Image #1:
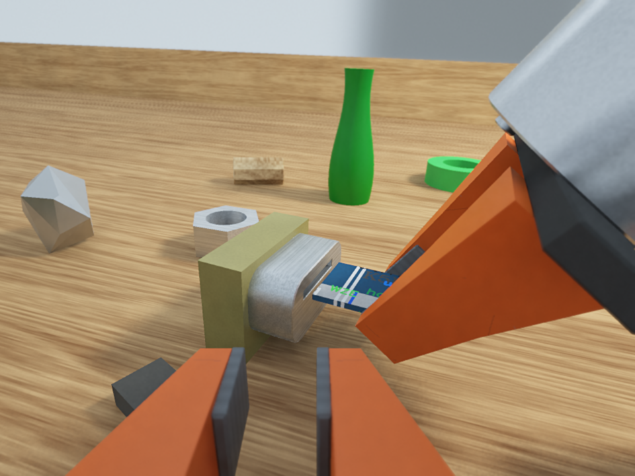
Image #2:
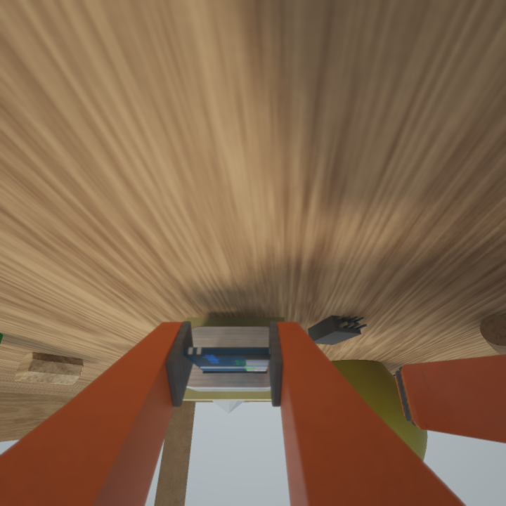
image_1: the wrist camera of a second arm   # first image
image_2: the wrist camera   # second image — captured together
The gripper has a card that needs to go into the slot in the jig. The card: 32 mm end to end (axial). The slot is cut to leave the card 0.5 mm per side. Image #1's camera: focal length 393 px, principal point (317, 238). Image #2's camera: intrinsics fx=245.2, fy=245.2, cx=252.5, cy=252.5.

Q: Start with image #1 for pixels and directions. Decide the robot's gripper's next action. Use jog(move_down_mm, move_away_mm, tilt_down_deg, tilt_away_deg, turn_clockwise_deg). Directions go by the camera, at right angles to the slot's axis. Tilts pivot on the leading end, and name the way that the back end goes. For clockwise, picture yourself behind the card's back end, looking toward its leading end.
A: jog(0.1, 0.0, 0, 0, 0)
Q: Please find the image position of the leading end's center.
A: (326, 279)
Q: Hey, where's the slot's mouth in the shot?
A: (318, 277)
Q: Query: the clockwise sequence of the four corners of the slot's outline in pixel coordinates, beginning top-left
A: (332, 258), (331, 266), (303, 299), (303, 291)
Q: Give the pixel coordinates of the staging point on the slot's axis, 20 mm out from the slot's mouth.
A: (376, 291)
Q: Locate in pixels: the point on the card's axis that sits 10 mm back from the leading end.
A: (354, 286)
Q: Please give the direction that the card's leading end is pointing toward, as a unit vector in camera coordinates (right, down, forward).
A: [-0.92, -0.19, 0.34]
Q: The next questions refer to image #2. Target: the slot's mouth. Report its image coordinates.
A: (235, 368)
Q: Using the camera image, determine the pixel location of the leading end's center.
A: (234, 367)
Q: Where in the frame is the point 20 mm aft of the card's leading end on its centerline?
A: (230, 358)
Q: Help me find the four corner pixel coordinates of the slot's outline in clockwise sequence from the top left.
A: (203, 364), (266, 364), (267, 373), (202, 373)
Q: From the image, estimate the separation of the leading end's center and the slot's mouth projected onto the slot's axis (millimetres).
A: 2.7
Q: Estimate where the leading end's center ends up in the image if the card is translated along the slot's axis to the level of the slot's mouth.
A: (235, 369)
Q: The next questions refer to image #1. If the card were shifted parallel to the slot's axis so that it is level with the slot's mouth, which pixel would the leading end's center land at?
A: (318, 277)
